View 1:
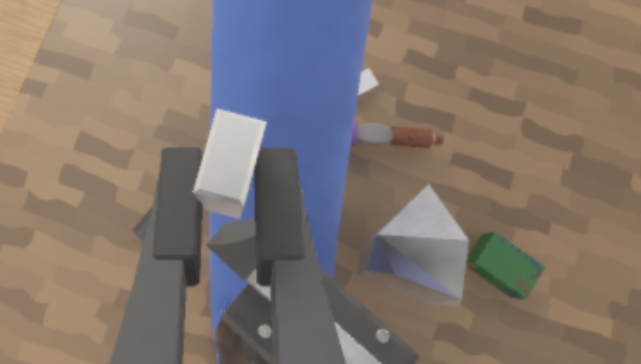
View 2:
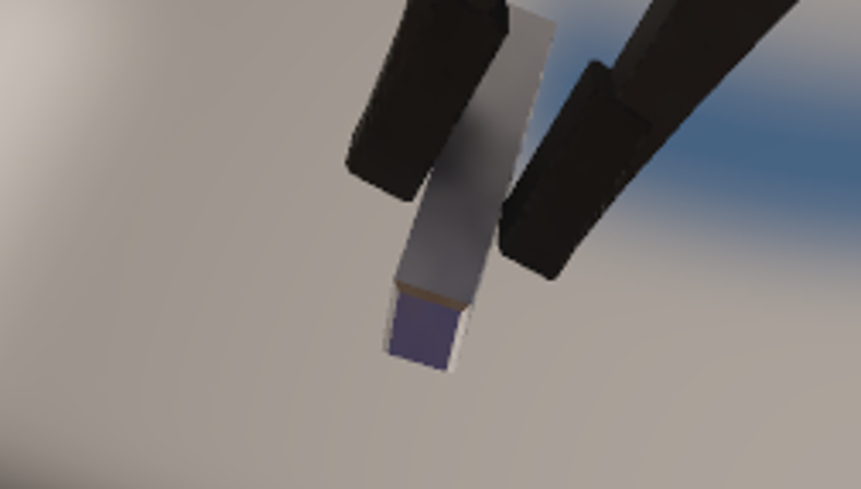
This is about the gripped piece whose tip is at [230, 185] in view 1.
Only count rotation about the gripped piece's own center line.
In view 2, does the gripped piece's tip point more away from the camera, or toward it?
Toward
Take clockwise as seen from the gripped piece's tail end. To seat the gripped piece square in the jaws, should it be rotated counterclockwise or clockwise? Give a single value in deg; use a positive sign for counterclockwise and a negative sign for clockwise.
15
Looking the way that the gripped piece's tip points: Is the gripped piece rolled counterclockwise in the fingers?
No
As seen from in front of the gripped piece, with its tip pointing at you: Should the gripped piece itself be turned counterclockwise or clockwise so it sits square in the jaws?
Clockwise
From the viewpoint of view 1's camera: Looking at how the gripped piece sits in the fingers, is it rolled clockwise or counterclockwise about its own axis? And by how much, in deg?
Clockwise, 15°
